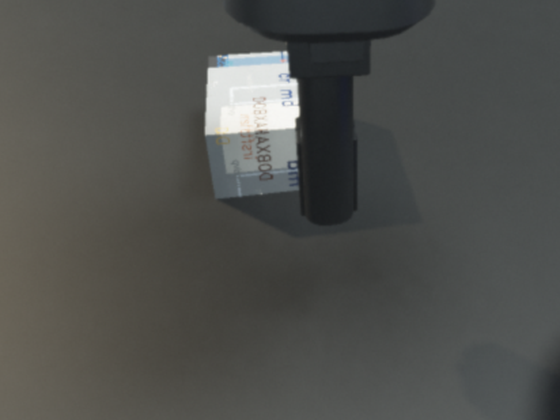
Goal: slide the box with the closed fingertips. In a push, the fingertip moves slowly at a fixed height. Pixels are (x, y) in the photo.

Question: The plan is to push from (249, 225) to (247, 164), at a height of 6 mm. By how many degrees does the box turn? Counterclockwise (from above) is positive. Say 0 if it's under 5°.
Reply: -14
